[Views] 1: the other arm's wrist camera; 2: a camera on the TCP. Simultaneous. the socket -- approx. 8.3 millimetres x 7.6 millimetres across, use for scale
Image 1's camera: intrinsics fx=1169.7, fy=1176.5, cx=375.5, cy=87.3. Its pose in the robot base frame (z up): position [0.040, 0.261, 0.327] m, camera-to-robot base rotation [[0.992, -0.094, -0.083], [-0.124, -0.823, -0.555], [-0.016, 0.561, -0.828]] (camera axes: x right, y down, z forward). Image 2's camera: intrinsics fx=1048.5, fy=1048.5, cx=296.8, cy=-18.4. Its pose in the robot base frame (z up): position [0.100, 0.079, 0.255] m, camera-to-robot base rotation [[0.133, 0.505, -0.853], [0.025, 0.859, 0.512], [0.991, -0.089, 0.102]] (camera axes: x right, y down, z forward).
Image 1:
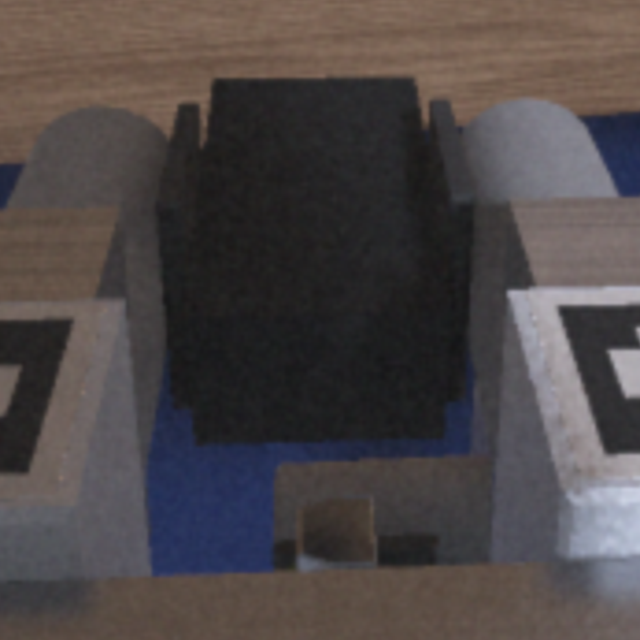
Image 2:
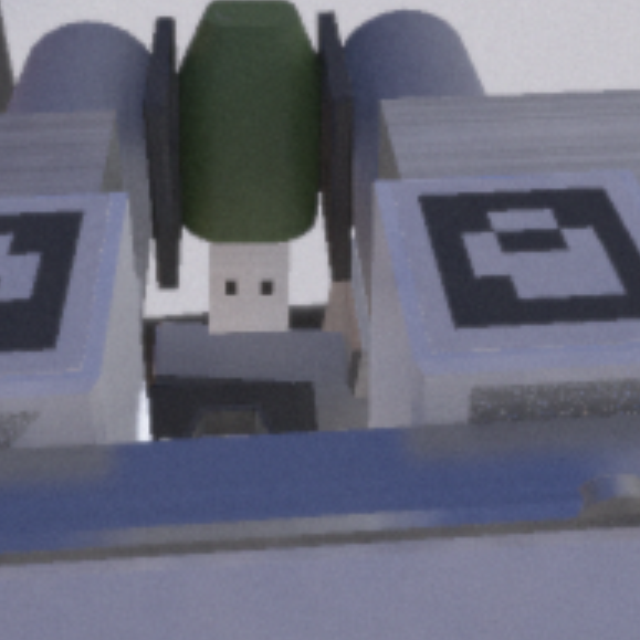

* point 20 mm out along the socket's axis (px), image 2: (225, 293)
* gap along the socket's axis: 18.8 mm
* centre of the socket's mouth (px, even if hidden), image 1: (320, 369)

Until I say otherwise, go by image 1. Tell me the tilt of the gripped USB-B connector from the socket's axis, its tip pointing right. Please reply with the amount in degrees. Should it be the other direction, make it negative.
2
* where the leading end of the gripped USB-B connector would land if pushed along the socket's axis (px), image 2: (250, 445)
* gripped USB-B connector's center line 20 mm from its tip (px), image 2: (249, 142)
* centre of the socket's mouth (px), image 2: (229, 437)
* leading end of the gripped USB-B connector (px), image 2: (247, 310)
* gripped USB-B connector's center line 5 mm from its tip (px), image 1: (335, 564)
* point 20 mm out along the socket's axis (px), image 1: (322, 518)

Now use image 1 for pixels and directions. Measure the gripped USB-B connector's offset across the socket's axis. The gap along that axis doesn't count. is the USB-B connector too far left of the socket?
no

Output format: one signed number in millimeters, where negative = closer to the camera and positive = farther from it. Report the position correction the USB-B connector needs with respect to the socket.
2.3

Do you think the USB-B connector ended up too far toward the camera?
Yes
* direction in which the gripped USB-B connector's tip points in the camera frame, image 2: [-0.03, 0.94, 0.35]
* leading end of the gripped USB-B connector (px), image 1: (336, 529)
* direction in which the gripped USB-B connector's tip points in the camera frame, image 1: [0.05, -0.87, -0.50]
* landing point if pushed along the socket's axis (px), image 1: (335, 388)

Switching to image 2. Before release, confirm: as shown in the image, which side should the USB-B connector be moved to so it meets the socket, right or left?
Left
